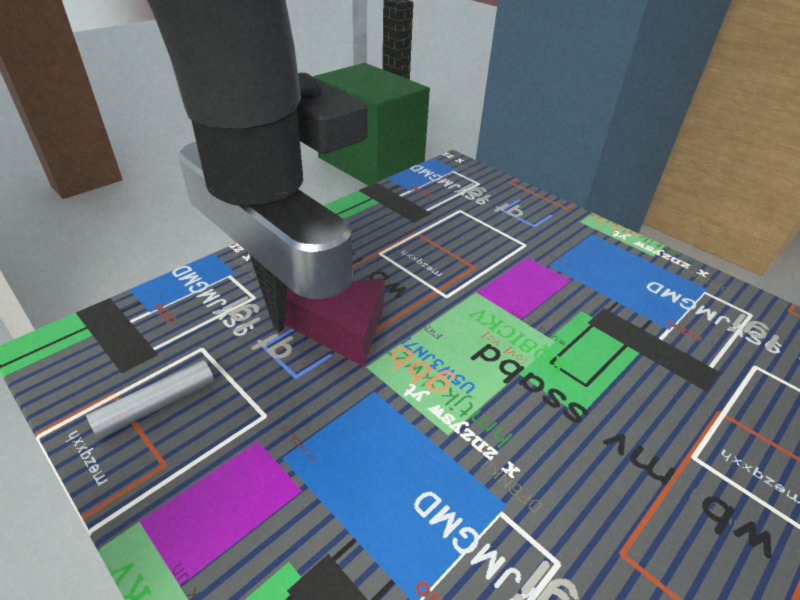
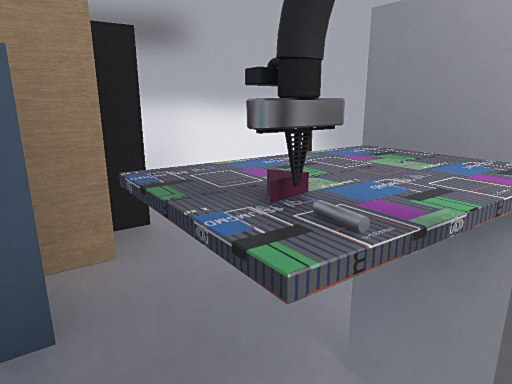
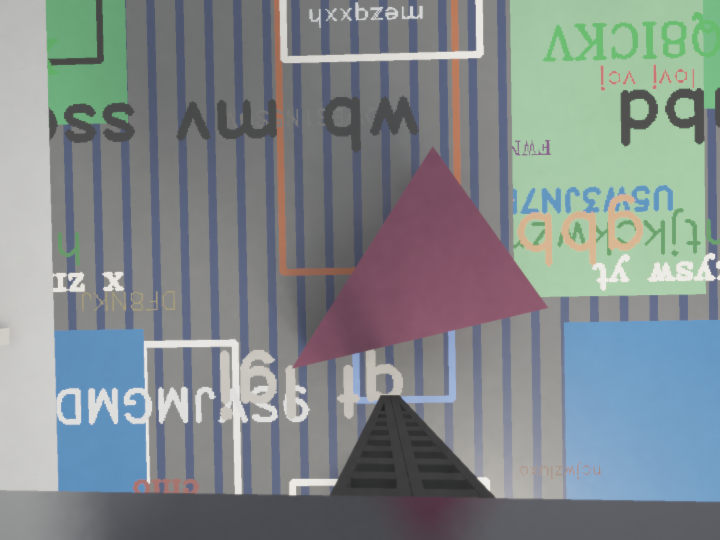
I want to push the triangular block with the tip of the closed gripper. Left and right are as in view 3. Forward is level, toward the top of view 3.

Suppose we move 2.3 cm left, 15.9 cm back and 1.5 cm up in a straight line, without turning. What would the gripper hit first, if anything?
Nothing
